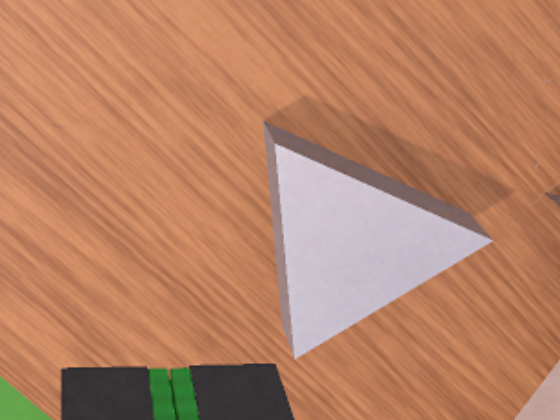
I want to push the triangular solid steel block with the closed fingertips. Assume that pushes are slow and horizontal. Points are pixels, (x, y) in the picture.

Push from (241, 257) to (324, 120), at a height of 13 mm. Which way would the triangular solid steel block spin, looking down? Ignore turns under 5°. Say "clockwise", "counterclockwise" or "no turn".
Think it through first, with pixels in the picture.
In the picture, it goes mostly up.
The center of mass is at (346, 236). Projected to the push's height, it's at (350, 243).
The push's line passes left of the center of mass.
Pushing up, left of the center of mass, turns it clockwise.
Answer: clockwise
